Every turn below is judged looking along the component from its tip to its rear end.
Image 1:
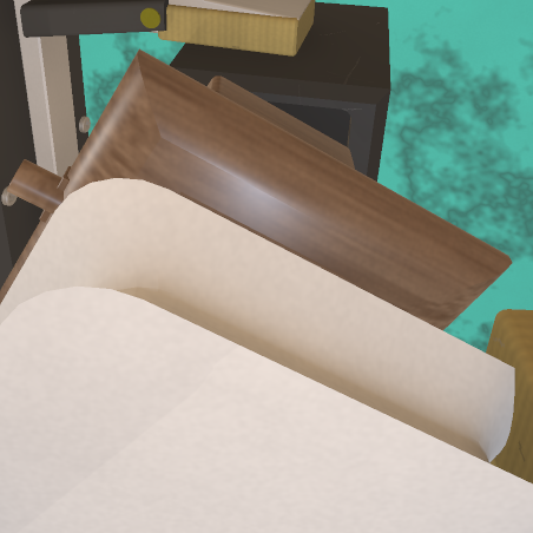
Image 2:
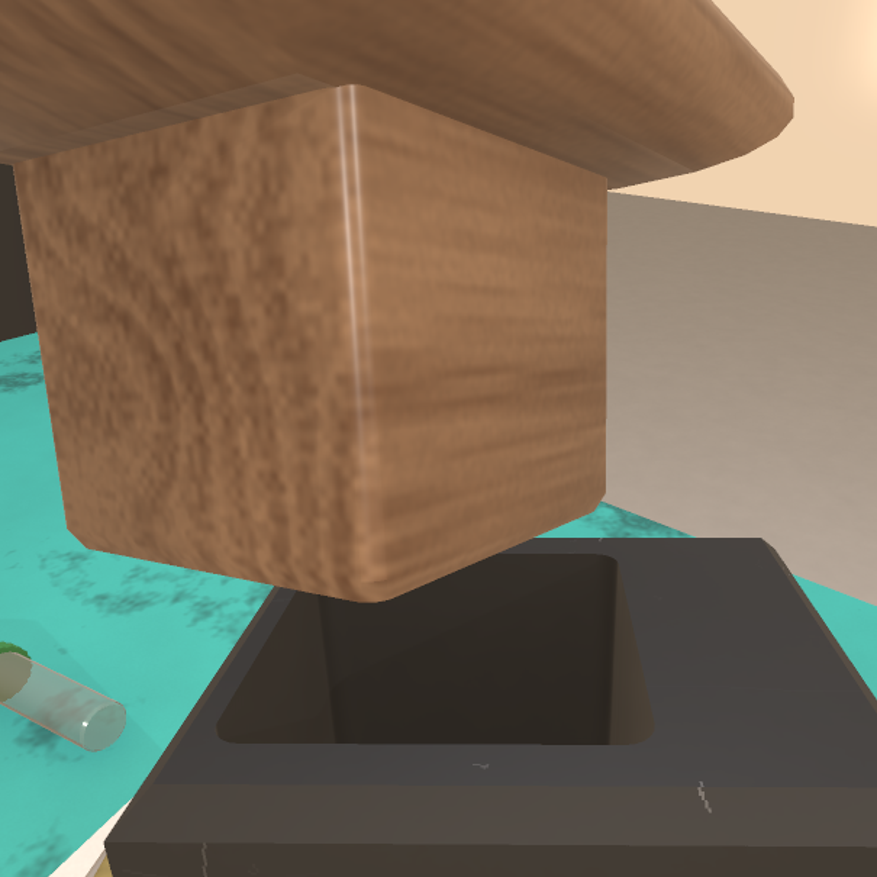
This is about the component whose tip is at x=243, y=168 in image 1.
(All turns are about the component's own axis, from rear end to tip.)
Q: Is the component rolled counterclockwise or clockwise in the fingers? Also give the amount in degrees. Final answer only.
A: counterclockwise, 30 degrees
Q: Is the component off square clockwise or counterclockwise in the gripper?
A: counterclockwise
